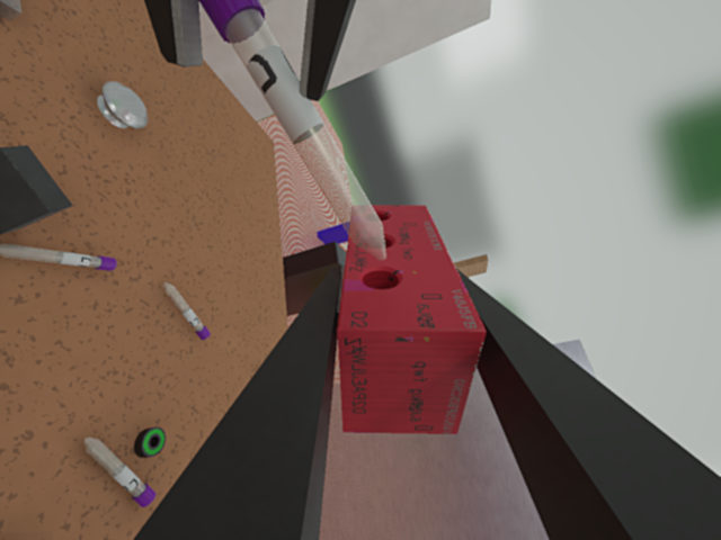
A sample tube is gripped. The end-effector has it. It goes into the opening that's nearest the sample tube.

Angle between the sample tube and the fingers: 48 degrees
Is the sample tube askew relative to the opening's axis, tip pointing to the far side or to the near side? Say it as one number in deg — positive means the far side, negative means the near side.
-12
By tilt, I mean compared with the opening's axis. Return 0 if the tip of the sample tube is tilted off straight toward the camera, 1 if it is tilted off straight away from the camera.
0
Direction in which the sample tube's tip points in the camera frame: [0.51, 0.82, 0.25]
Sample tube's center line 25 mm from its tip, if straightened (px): (386, 173)
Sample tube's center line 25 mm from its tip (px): (338, 183)
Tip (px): (382, 258)
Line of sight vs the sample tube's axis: 75 degrees
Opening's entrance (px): (380, 276)
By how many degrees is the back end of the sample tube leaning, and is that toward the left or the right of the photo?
32°, toward the left.
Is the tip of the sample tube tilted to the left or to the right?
The tip is tilted to the right.
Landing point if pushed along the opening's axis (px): (382, 276)
